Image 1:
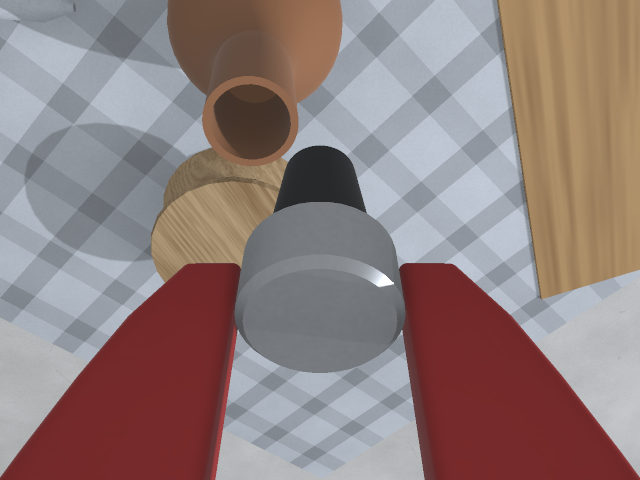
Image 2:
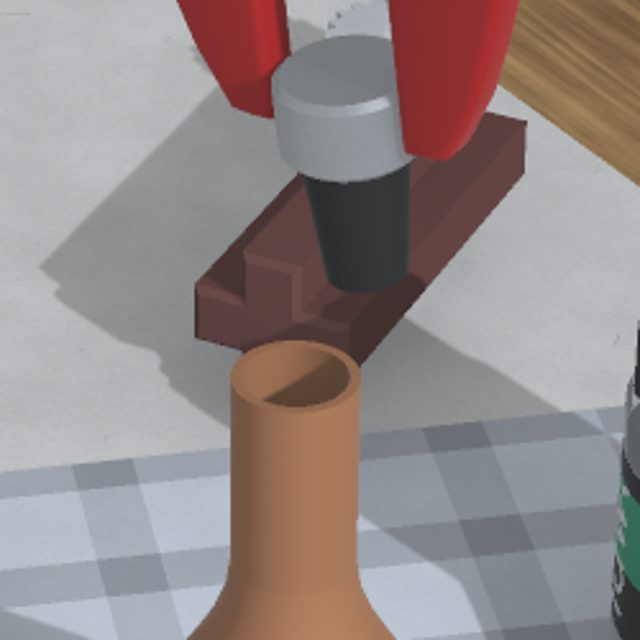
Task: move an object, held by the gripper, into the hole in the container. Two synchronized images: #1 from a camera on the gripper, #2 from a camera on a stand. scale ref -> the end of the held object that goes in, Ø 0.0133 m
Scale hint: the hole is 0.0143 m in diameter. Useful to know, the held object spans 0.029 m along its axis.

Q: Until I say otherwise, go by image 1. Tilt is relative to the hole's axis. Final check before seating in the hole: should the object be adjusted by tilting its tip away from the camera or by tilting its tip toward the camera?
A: It should be adjusted by tilting its tip 4° away from the camera.
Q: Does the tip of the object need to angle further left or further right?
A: Further left
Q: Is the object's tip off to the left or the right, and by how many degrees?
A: The right, 5°
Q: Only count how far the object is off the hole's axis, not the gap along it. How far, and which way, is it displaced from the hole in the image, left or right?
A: 11 mm right
